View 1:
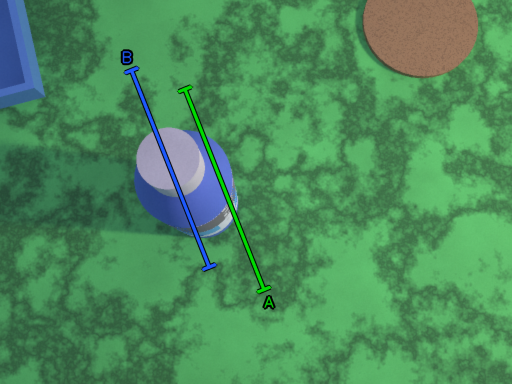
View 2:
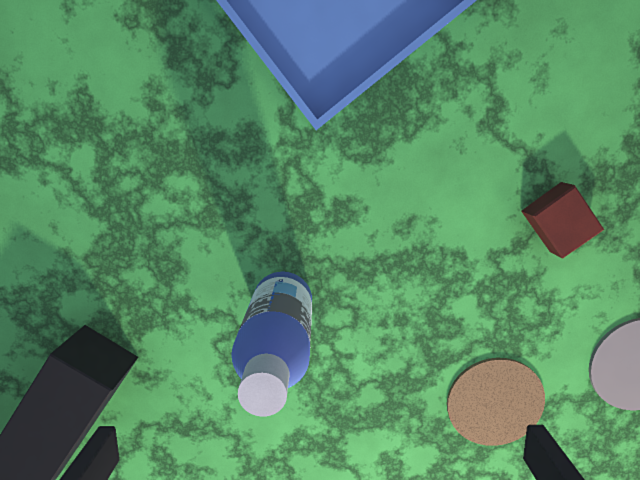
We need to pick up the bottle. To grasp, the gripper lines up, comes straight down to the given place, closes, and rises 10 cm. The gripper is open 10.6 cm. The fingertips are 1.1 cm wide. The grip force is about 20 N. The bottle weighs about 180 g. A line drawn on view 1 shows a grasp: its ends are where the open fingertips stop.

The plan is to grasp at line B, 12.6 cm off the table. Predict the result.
It's held firmly, and lifts cleanly.
